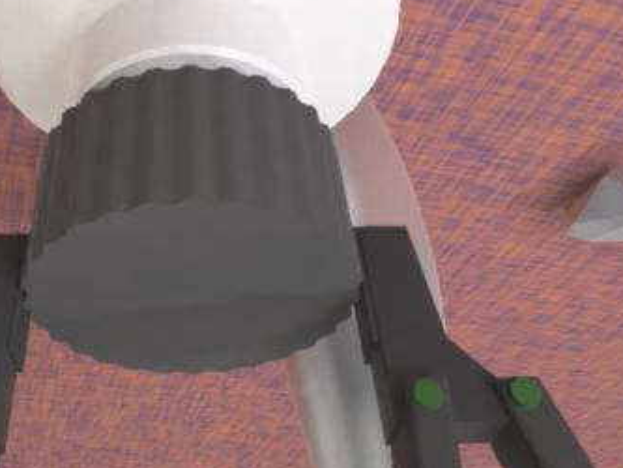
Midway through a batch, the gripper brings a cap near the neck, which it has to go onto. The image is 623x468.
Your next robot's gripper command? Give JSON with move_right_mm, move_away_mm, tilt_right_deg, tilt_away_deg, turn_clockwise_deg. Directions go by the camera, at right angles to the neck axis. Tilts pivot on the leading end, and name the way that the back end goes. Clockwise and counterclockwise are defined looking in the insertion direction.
{"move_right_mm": 0.1, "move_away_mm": 0.0, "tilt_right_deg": 0, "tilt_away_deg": 0, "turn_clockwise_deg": 0}

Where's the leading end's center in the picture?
(190, 172)

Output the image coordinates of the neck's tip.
(190, 144)

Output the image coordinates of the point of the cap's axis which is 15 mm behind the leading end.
(191, 233)

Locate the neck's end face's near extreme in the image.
(188, 53)

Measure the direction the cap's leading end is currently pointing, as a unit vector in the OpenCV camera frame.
[-0.03, -0.73, 0.68]

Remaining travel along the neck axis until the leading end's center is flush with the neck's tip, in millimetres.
7.7 mm

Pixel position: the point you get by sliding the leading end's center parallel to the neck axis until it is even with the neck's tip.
(189, 144)

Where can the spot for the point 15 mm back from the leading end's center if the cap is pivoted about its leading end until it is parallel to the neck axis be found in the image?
(191, 233)
